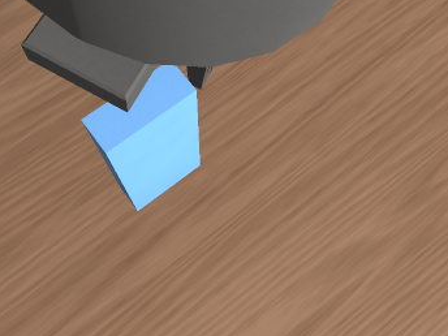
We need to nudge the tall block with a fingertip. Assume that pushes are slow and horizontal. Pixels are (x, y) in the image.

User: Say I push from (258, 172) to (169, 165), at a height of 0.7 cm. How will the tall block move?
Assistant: It slides, and turns counterclockwise by about 25° (seen from above).
